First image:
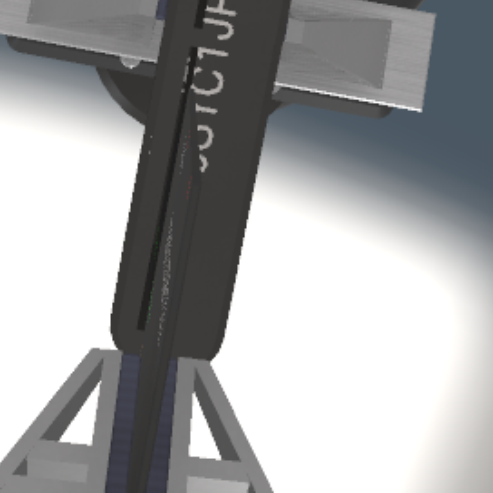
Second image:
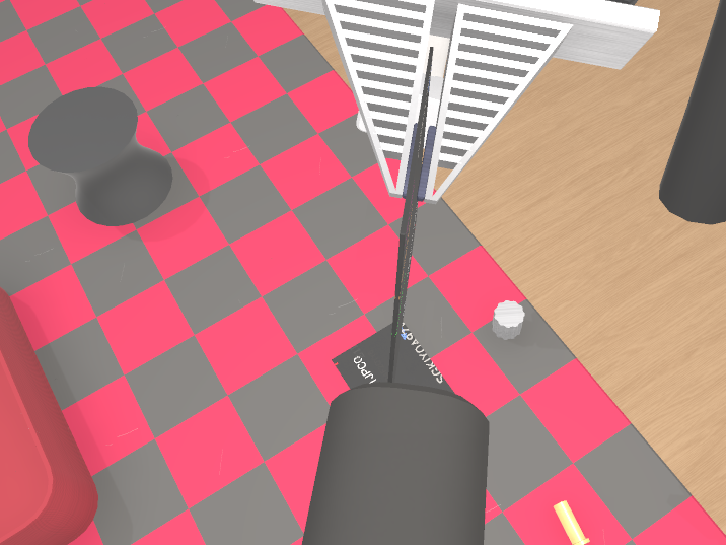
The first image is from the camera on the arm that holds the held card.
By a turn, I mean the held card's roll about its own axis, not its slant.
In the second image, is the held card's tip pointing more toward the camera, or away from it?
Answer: Toward

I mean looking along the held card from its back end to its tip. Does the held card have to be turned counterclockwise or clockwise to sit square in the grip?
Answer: Counterclockwise

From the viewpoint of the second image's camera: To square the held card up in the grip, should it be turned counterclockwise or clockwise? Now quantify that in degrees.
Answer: 4° clockwise
